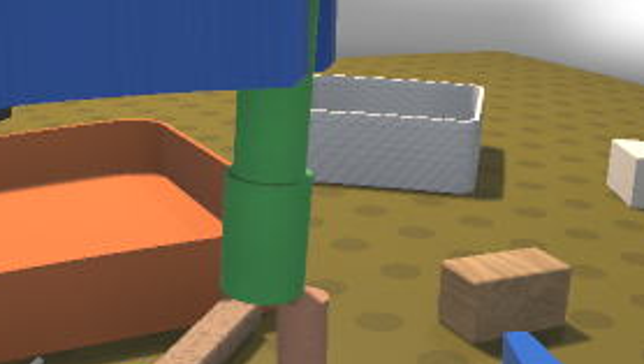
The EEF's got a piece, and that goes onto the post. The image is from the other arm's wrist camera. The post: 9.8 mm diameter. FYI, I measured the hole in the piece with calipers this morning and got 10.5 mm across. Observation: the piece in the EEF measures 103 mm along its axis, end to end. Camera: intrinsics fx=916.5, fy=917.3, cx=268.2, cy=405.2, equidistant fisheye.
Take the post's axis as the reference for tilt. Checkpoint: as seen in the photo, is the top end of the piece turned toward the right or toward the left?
right
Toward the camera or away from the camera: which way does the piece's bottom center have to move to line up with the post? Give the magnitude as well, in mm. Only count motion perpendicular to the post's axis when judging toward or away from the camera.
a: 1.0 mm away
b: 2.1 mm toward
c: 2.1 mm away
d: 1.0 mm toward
b
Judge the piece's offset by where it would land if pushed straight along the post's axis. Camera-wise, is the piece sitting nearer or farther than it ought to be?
farther
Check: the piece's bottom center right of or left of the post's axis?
left
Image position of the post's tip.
(302, 296)
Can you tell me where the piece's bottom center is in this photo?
(262, 288)
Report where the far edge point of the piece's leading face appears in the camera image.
(263, 272)
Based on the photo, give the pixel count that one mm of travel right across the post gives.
5.3
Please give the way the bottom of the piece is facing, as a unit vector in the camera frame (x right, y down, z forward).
[-0.06, 0.86, 0.51]
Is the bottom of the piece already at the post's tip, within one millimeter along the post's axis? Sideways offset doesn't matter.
yes
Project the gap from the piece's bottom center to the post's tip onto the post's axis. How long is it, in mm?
0.7 mm
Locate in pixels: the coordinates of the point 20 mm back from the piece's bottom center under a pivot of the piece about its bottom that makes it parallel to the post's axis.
(261, 187)
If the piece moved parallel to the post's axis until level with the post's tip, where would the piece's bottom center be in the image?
(262, 291)
